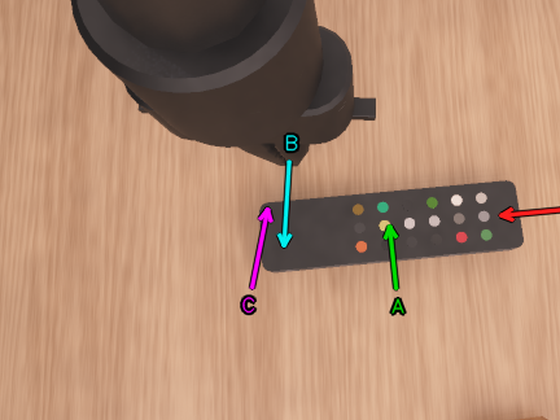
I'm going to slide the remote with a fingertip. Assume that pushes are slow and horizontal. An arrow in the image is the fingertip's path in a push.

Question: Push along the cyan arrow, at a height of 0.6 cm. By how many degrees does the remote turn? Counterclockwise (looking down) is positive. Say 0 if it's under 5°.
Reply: 18

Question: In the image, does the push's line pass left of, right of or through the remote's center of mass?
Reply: Left of it

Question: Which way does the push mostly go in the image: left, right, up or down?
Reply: down

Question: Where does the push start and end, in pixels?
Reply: From [289, 161] to [284, 245]
